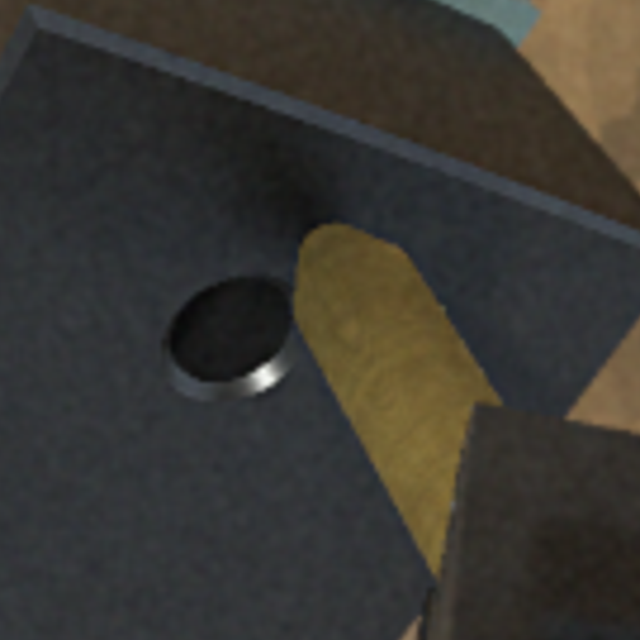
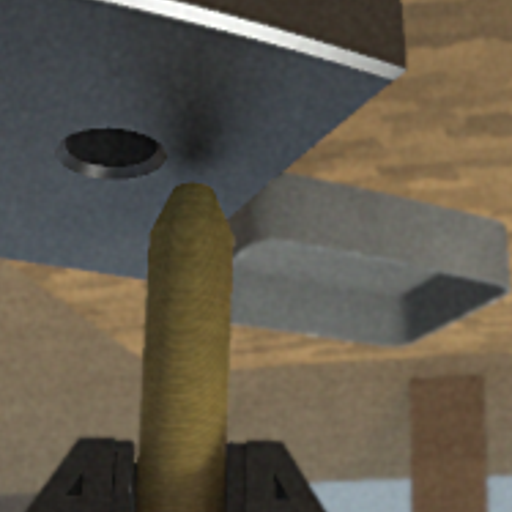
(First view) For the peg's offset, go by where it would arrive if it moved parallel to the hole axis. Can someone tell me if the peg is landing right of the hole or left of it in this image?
It's landing right of it.
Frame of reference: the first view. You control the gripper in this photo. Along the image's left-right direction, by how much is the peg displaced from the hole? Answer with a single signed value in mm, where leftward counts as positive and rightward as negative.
-11 mm
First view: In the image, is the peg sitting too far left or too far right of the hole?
Right
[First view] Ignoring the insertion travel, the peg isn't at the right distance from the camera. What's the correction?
Move it farther from the camera.
